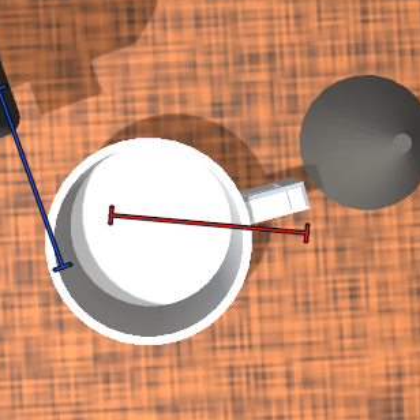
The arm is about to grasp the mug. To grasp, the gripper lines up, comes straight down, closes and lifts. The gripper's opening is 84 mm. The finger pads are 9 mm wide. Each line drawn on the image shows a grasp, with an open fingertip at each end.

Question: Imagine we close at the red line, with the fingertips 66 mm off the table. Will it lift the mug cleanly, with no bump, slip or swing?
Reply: Yes
